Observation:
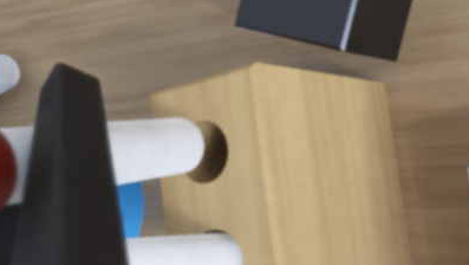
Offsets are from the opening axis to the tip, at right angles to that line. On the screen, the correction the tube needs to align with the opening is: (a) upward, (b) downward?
(b) downward
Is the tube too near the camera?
No
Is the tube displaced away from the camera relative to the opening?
Yes
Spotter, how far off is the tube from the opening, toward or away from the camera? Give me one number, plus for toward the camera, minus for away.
-3.1 mm
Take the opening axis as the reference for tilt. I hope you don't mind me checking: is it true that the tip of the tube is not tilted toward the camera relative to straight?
Yes
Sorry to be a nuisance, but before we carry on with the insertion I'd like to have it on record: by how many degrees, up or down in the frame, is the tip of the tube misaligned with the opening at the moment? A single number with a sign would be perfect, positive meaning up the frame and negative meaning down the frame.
+4°
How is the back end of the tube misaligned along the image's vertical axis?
Tilted down
